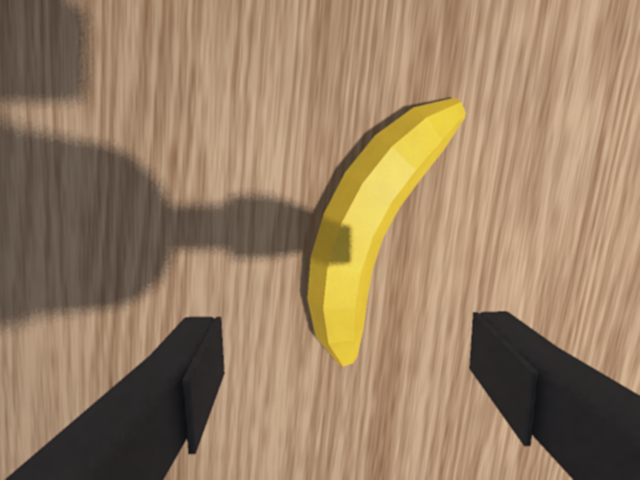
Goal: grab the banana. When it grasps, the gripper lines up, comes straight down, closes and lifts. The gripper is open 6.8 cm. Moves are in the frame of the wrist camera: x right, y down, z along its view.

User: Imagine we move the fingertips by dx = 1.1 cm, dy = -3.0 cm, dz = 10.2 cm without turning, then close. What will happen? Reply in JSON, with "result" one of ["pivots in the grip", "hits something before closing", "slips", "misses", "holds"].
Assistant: {"result": "misses"}

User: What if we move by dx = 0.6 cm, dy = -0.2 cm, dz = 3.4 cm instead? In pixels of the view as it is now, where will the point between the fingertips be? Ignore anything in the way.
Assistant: (359, 316)

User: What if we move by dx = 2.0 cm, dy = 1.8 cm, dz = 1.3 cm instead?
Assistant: (409, 390)

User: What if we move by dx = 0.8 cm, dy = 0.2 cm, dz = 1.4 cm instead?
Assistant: (370, 340)

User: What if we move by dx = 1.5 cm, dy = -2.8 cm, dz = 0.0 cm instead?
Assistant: (401, 241)
